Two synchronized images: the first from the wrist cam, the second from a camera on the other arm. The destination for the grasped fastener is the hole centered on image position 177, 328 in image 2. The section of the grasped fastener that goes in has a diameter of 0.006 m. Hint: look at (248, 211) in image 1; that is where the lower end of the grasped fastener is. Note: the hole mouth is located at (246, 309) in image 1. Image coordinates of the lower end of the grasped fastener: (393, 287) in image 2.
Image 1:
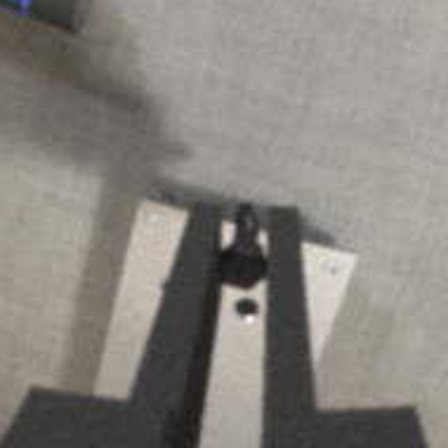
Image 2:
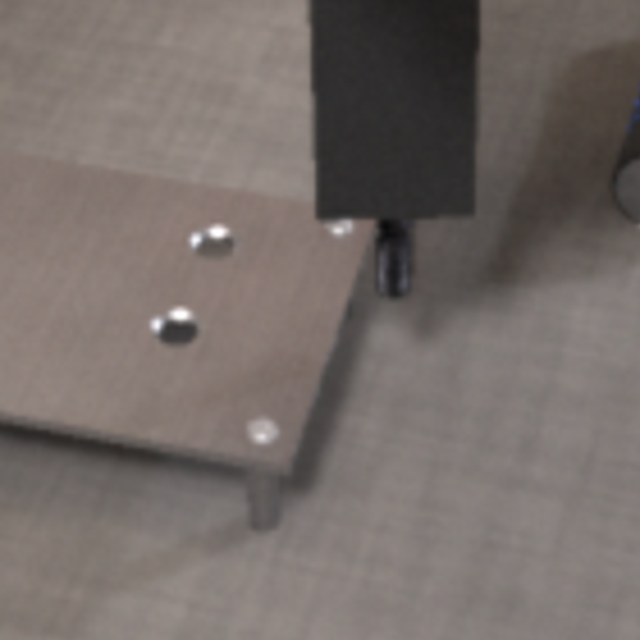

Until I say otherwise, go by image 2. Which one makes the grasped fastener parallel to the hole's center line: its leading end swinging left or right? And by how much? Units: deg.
0°
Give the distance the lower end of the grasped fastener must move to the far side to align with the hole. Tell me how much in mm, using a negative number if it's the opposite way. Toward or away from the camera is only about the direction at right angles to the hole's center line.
0.9
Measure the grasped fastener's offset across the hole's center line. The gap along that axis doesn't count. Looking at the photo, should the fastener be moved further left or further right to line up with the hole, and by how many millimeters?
Further left, 34.2 mm
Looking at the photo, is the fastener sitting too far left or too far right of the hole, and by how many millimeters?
Too far right, 34.2 mm
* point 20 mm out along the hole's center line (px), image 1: (243, 347)
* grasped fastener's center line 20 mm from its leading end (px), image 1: (245, 244)
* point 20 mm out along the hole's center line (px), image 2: (172, 232)
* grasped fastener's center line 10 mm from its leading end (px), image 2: (394, 238)
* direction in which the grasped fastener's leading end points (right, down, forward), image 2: [0.00, 0.79, 0.62]
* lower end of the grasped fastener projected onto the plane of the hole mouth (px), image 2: (392, 329)
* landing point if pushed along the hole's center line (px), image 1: (249, 199)
